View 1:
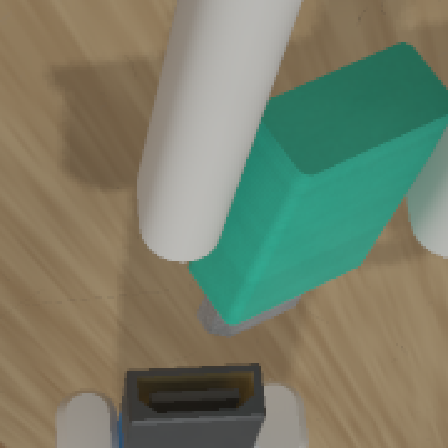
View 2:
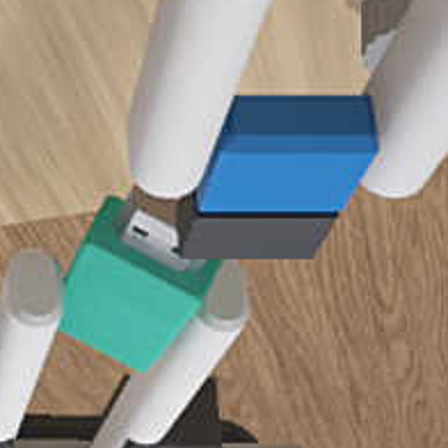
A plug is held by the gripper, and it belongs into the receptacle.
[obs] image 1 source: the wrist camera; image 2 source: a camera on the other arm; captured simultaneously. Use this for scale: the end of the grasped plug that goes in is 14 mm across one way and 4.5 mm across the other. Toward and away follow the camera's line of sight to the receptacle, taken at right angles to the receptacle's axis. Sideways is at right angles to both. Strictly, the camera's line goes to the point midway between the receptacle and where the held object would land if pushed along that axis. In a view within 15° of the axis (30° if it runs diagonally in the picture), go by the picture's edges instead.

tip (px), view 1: (252, 308)
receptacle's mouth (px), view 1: (195, 392)
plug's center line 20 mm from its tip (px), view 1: (305, 207)
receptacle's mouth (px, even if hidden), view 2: (243, 234)
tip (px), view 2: (176, 213)
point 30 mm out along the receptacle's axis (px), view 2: (192, 340)
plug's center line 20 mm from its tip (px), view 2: (133, 282)
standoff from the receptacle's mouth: 7 mm
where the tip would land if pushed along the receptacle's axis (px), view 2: (187, 183)
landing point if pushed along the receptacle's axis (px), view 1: (243, 336)
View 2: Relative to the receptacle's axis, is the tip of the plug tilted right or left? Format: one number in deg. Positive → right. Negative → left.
7
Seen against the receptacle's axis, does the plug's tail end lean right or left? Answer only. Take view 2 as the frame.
left
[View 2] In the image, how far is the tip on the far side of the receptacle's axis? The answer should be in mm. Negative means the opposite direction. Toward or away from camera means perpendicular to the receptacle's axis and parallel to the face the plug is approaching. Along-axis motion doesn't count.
4
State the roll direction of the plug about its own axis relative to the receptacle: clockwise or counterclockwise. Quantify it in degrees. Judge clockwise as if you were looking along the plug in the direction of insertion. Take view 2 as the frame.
27° counterclockwise
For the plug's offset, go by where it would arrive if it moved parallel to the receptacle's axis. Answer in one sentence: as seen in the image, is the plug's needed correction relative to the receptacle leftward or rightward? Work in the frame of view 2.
Its needed correction is rightward.
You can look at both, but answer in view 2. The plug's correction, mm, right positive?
9 mm
